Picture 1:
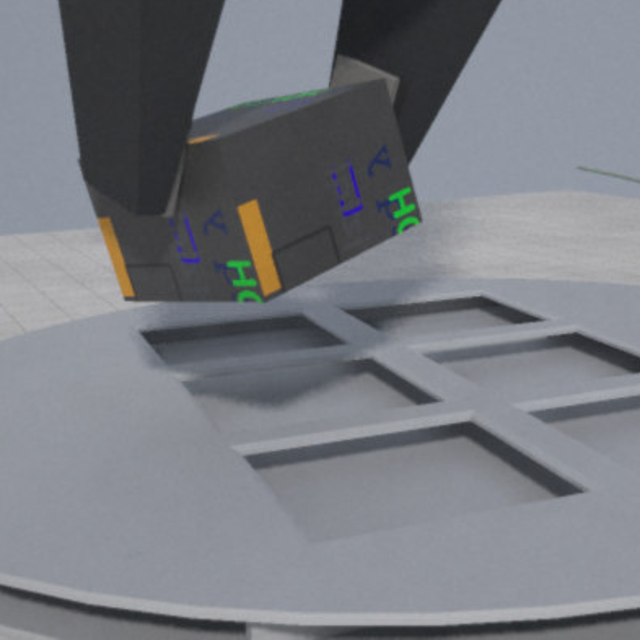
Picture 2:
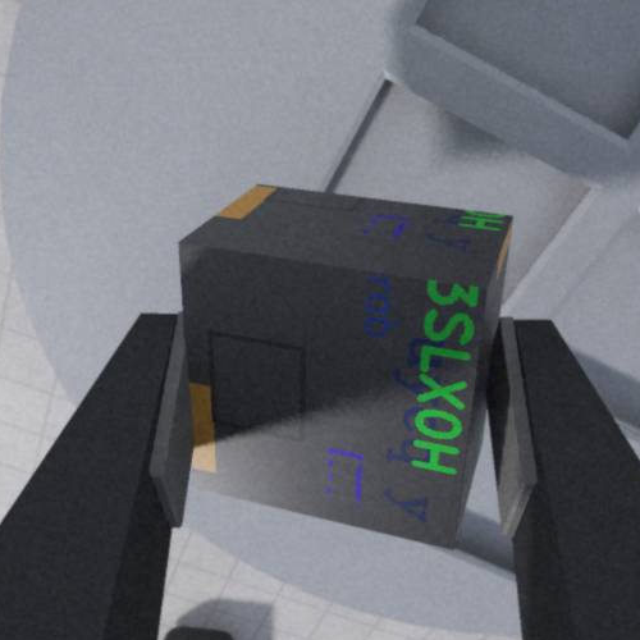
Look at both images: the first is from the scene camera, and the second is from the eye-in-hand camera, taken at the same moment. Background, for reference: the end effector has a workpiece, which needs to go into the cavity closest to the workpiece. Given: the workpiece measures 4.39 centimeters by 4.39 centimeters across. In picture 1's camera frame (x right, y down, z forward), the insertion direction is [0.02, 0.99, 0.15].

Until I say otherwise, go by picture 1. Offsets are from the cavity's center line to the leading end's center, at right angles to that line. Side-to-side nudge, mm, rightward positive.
5.5 mm
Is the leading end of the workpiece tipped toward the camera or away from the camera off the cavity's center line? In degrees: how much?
Away, 4 degrees
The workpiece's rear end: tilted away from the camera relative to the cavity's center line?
No
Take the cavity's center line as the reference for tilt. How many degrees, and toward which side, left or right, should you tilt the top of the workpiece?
14 degrees, right
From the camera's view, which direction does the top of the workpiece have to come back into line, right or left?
Right
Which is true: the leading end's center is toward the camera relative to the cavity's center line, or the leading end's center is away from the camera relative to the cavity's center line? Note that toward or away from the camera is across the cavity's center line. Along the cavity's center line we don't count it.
Toward
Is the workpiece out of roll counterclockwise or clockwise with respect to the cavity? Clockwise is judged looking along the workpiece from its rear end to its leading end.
Counterclockwise
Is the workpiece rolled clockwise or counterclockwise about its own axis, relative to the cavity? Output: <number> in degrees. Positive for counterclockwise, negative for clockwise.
26
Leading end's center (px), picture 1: (274, 261)
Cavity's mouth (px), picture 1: (306, 386)
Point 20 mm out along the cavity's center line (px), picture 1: (302, 294)
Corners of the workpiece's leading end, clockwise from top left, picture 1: (124, 301), (281, 229), (422, 221), (266, 302)
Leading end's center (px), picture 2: (373, 316)
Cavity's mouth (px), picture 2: (430, 230)
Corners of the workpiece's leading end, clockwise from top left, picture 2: (258, 183), (513, 215), (482, 442), (260, 397)
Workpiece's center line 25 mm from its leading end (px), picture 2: (330, 385)
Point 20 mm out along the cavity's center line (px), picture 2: (431, 279)
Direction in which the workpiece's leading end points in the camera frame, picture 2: [0.31, -0.42, 0.85]
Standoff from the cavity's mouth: 0.0288 m
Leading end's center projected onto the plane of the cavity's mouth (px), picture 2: (380, 242)
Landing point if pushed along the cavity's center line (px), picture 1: (280, 399)
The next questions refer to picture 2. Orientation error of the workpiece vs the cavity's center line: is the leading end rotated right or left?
Right
